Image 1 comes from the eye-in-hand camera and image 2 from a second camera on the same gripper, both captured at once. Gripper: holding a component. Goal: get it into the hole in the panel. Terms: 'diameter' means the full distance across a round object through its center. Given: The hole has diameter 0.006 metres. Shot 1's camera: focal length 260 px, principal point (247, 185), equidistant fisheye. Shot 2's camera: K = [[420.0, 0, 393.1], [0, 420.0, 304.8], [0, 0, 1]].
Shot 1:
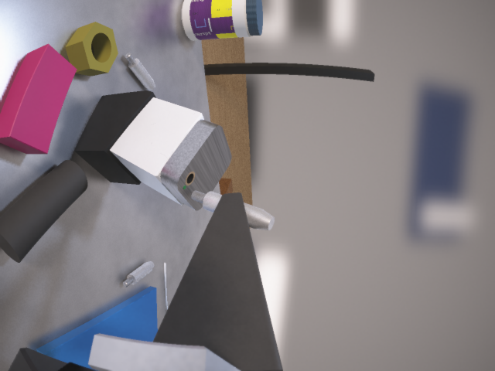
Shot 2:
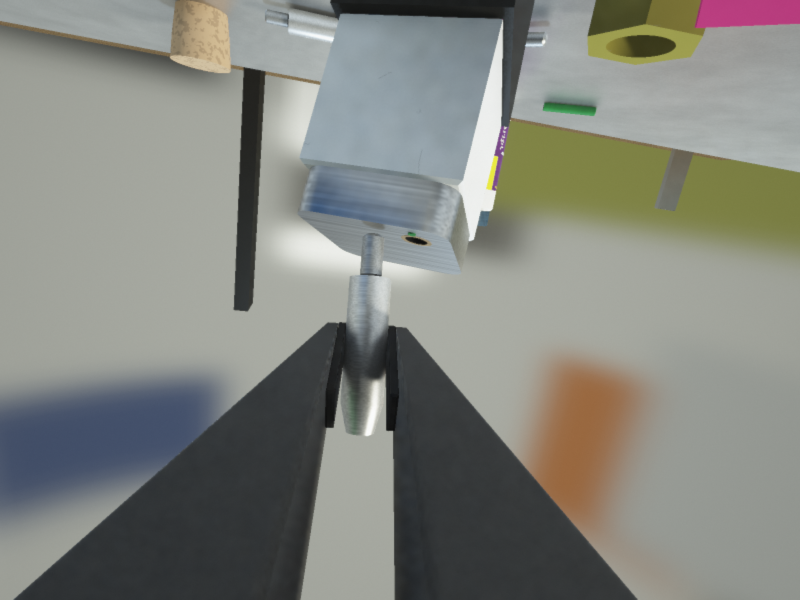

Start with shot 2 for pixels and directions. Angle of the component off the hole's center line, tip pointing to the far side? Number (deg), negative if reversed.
0
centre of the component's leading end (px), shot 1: (193, 194)
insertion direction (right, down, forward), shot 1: [-0.86, -0.40, 0.31]
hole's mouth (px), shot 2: (416, 240)
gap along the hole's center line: 1.8 mm
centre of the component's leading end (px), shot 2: (373, 235)
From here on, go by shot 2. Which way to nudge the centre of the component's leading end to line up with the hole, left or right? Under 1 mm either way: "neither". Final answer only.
right
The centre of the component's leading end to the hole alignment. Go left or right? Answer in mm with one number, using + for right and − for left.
10.8
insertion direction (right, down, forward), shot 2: [0.25, -0.96, 0.09]
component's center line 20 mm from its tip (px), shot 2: (368, 314)
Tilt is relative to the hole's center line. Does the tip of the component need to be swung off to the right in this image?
Yes.
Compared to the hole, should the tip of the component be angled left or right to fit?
Right.
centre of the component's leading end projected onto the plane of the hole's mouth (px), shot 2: (375, 228)
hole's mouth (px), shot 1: (190, 178)
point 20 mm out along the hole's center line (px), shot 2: (397, 316)
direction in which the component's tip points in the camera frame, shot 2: [0.07, -0.99, 0.08]
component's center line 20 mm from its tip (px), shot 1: (222, 205)
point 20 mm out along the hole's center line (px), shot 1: (221, 193)
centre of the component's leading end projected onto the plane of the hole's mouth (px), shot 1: (190, 193)
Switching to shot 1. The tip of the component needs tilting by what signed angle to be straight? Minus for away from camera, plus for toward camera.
+9°
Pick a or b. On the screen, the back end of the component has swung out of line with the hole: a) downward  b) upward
b
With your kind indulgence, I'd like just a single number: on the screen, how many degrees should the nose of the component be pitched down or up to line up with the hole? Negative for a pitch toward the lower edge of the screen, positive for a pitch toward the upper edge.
+6°
